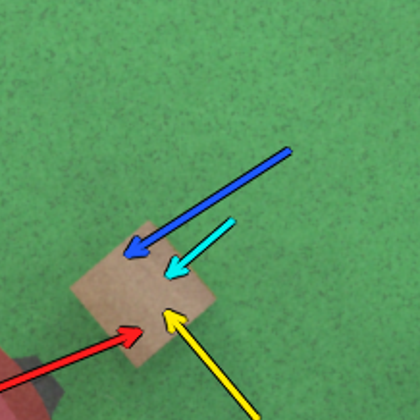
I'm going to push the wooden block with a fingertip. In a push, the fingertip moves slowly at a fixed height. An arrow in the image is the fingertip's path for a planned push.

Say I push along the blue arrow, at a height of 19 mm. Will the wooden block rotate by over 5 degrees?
Yes.
